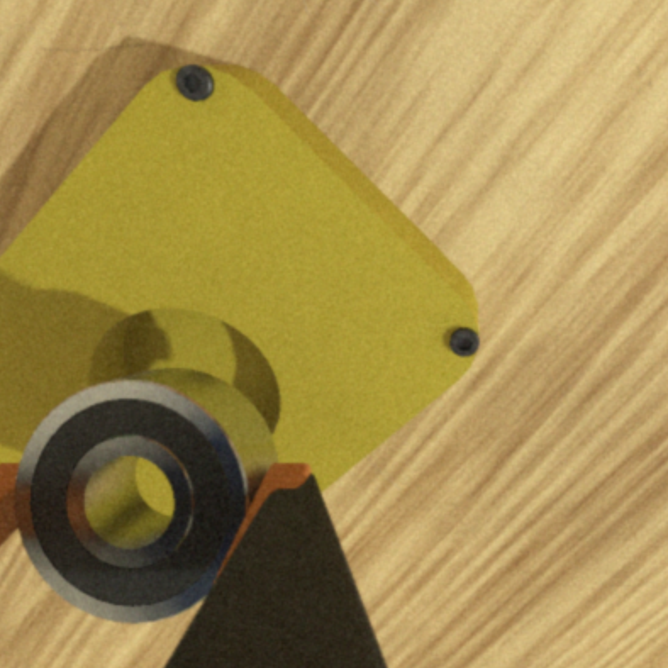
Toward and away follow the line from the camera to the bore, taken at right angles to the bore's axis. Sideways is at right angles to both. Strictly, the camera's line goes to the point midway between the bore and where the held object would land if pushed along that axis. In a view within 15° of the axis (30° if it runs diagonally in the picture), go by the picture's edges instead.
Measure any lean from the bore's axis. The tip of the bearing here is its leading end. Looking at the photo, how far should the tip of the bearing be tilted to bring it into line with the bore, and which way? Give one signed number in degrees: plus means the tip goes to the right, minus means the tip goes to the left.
-16°
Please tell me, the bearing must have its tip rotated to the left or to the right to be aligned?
To the left.
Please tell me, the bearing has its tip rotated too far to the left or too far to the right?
Too far to the right.
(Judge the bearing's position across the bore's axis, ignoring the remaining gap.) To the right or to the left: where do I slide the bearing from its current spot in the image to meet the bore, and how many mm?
To the left, 7.1 mm
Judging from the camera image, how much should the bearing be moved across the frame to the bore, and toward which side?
7.1 mm toward the left
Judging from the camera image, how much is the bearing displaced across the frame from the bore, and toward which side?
7.1 mm toward the right
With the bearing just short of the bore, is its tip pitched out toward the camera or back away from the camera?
Back away from the camera
